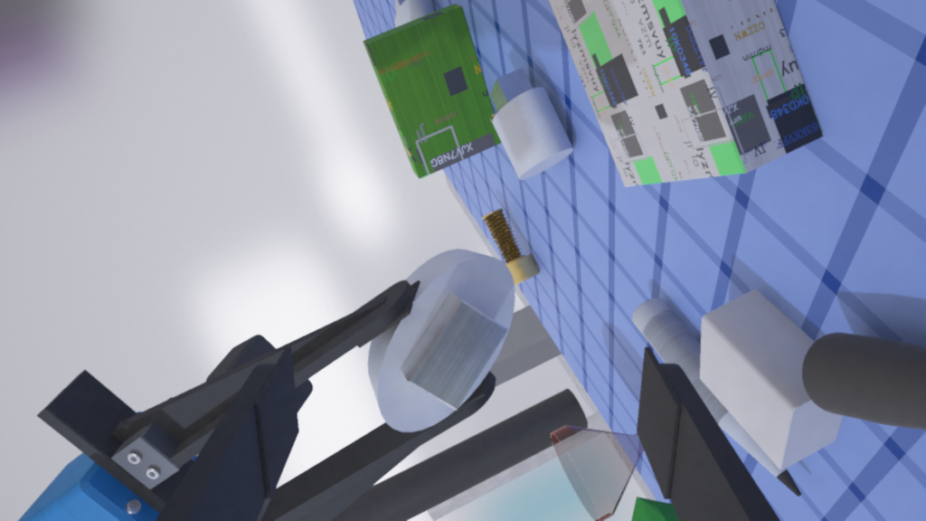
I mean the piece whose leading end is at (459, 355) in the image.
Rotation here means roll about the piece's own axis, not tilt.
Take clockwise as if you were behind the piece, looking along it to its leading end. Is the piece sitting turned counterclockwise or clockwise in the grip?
clockwise
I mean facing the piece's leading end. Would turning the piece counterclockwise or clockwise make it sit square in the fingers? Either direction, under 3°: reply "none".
clockwise
